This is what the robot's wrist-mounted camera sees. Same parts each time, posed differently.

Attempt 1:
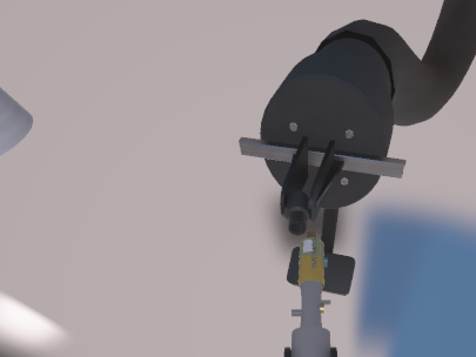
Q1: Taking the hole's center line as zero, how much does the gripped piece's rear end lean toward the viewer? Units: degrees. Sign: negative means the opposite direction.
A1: -8

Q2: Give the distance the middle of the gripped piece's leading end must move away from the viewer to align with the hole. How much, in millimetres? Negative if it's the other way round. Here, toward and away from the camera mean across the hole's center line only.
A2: -4
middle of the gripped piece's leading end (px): [311, 235]

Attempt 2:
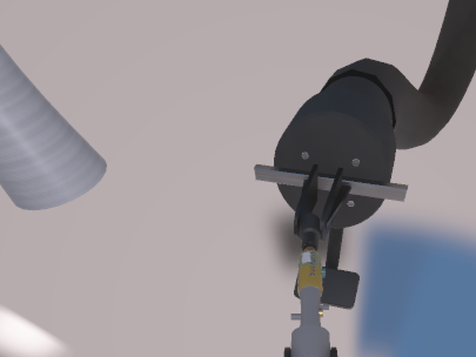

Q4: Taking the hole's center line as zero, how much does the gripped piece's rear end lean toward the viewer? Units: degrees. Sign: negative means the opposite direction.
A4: 0

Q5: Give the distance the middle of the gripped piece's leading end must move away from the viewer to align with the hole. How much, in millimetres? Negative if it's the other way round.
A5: 0
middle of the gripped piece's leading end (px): [309, 250]

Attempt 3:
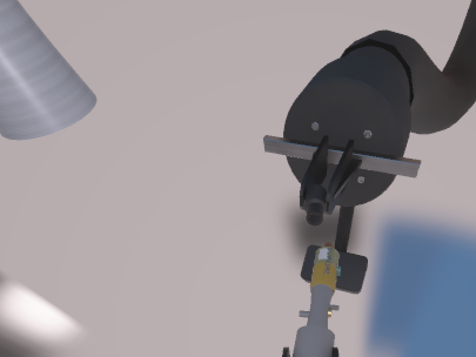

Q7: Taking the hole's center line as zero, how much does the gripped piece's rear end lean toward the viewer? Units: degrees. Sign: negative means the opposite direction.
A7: -2

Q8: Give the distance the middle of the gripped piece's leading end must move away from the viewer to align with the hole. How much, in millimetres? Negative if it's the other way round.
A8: -8
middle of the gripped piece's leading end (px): [328, 246]

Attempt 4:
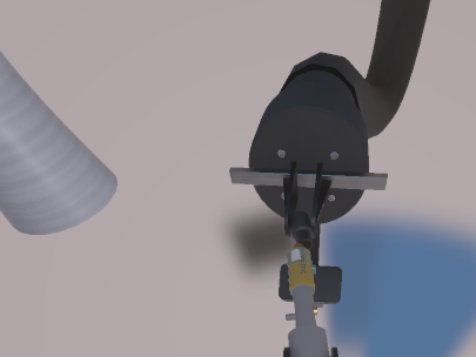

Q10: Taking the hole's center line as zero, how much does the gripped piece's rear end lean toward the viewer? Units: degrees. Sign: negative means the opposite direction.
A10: -2

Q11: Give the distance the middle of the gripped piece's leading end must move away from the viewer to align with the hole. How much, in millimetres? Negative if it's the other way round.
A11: 1
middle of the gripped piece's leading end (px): [298, 246]
